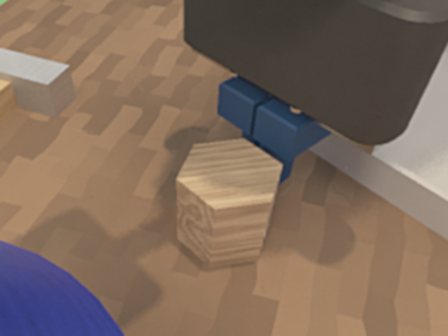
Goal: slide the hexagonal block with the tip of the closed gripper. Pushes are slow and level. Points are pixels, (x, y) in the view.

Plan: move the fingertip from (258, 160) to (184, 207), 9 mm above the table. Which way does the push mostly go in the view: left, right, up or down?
left

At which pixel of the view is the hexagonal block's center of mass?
(226, 203)

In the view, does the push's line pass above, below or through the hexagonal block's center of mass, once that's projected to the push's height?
Above it

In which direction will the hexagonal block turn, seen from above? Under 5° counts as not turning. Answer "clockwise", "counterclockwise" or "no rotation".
counterclockwise
